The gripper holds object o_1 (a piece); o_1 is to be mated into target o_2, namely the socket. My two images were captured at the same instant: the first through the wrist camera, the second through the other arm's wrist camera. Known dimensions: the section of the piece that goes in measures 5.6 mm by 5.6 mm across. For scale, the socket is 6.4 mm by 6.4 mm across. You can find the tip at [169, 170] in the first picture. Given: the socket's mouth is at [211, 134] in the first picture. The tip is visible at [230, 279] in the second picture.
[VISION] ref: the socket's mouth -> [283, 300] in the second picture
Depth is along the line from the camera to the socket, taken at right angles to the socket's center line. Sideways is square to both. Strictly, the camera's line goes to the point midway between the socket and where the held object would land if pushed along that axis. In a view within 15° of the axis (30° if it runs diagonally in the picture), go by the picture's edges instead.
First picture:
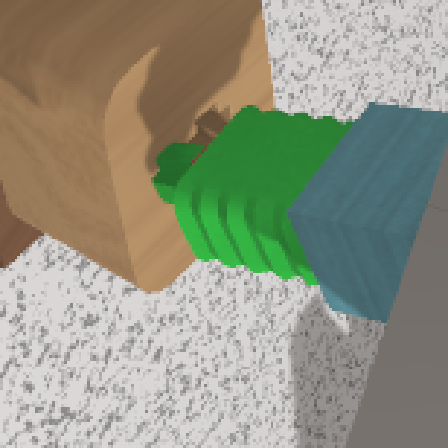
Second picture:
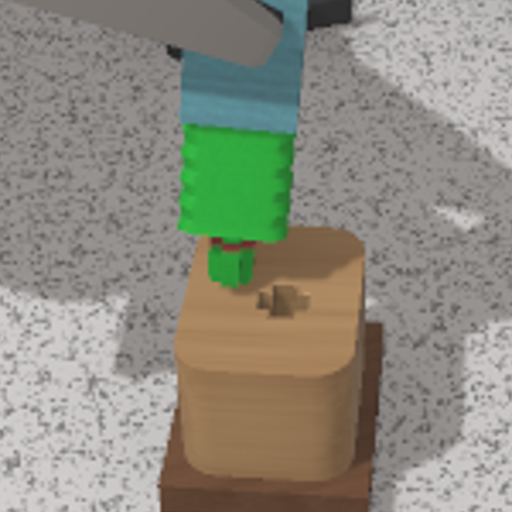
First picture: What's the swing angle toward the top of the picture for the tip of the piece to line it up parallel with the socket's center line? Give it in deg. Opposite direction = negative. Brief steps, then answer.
Tip at [169, 170]
20 mm back along its center line: [332, 200]
If it were straight, that would be at [334, 256]
The difference has a component of 49.7 px toward the top of the picture
At about 11.78 px/mm, that's 49.7 / 11.78 = 4.2 mm
Its tail end leans asin(4.2 / 20) = 12° that way, so its tip points toward the bottom of the picture
So: +12
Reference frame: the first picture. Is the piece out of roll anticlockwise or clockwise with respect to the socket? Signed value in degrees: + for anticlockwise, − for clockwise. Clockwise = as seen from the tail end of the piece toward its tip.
+3
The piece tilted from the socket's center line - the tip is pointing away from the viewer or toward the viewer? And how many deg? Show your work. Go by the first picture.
If it were straight, the piece would be seen about 57° from end-on
It's seen about 47° from end-on
Its tail end leans 57 - 47 = 10° toward the viewer, so its tip points away from the viewer
So: away, 10 degrees
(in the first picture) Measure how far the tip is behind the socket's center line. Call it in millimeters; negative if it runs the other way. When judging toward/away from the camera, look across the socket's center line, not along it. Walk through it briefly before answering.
The first picture: tip at [169, 170], socket at [211, 134]
The second picture: tip at [230, 279], socket at [283, 300]
Let g be the gap along the axis, d the offset away from the first picture's camera, and s the offset downward in the first picture
s ≈ 4.8 mm
In the first picture it looks -2.0 mm out along the axis: 0.84 g + 0.54 d - 0.01 s = -2.0
In the second picture it looks 2.9 mm out along the axis: 0.77 g - 0.58 d - 0.28 s = 2.9
Solving: g = 1.3 mm, d = -5.6 mm
So: -5.6
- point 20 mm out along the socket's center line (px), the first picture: [370, 213]
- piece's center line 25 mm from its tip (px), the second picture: [242, 88]
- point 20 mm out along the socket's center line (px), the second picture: [279, 169]
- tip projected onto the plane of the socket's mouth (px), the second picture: [230, 287]
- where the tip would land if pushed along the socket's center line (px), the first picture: [159, 165]
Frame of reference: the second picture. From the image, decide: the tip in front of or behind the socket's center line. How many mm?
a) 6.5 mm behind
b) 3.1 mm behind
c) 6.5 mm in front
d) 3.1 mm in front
b
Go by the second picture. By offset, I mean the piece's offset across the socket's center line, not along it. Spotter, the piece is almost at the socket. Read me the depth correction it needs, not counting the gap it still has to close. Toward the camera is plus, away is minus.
+3.1 mm
